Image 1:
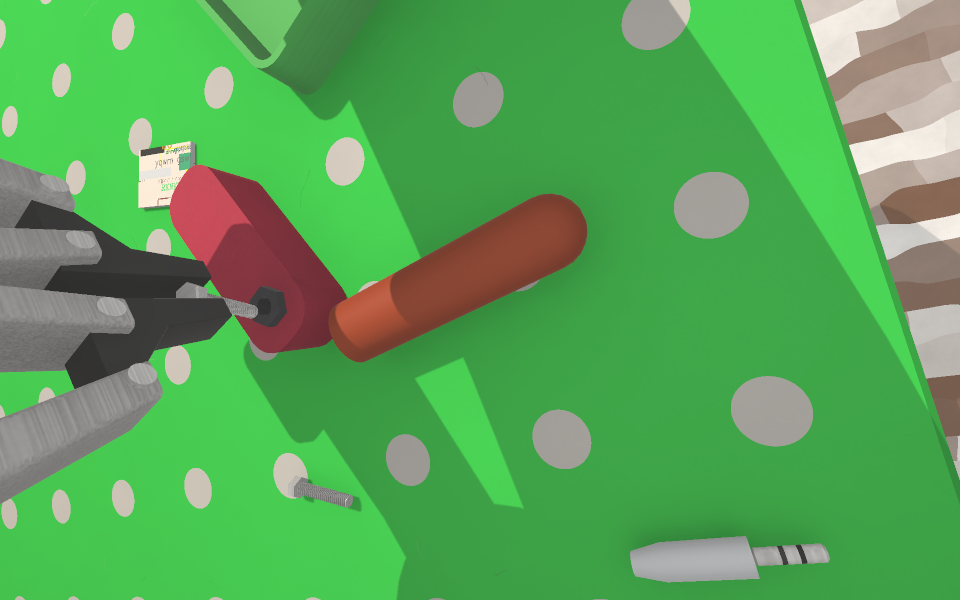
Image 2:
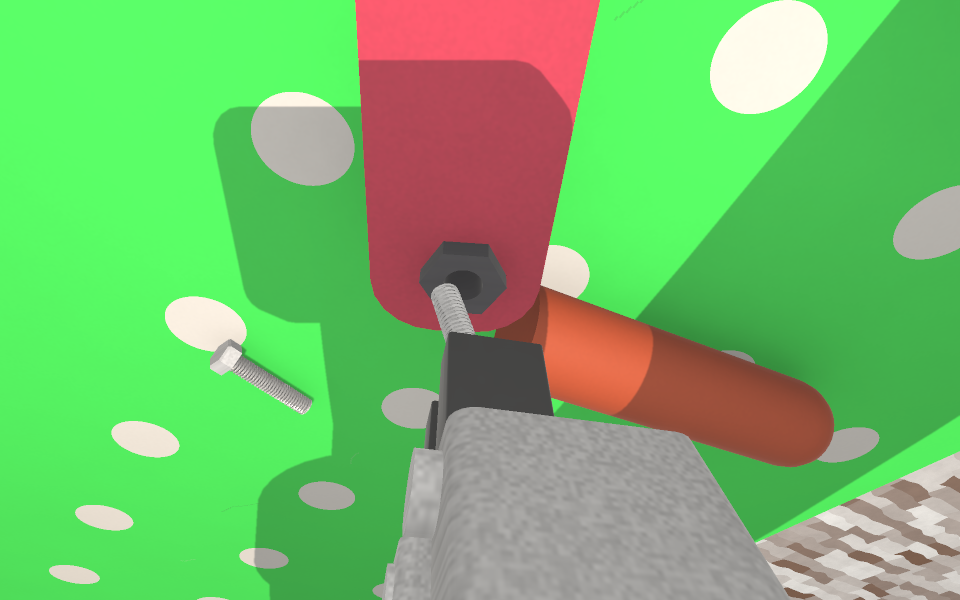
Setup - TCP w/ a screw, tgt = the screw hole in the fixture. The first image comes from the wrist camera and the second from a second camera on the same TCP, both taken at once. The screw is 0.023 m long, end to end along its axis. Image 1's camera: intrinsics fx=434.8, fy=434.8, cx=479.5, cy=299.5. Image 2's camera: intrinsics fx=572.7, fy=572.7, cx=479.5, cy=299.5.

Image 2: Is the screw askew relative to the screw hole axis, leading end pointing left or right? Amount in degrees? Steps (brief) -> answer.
Leading end at (444, 293)
10 mm back along its center line: (463, 346)
If it were straight, that would be at (441, 347)
The difference has a component of 22.1 px right
At about 8.03 px/mm, that's 22.1 / 8.03 = 2.8 mm
Its tail end leans asin(2.8 / 10) = 16° that way, so its leading end points left
Answer: 16 degrees left
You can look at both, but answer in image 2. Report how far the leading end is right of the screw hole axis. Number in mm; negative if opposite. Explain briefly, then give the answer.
Leading end at (444, 293), screw hole at (463, 285)
Gap along the axis ≈ 2.3 mm
Pushed straight in, it lands at (445, 282)
Its miss has a component of 18.0 px left
Scale that way ≈ 7.13 px/mm
Offset = 18.0 / 7.13 = 2.5 mm
Answer: -2.5
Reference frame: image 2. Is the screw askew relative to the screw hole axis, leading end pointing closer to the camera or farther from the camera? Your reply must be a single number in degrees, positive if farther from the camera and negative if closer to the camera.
0
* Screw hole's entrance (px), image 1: (264, 306)
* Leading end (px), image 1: (252, 311)
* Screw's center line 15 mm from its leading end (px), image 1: (212, 302)
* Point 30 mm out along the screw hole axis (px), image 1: (154, 308)
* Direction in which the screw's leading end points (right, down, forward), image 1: [0.18, 0.19, 0.96]
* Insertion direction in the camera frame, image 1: [0.38, 0.00, 0.93]
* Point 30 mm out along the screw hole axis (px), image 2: (457, 478)
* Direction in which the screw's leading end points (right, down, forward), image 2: [-0.28, -0.66, 0.69]
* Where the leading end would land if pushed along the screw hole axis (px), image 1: (259, 311)
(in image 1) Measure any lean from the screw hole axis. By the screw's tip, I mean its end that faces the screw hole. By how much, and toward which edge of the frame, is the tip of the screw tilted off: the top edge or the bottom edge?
11° toward the bottom edge
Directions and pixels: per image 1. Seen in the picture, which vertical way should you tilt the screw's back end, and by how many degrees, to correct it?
Down, 11°
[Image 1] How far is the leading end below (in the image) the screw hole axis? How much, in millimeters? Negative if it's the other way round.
1.5
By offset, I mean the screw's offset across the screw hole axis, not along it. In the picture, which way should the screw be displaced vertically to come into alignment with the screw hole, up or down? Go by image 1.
Up
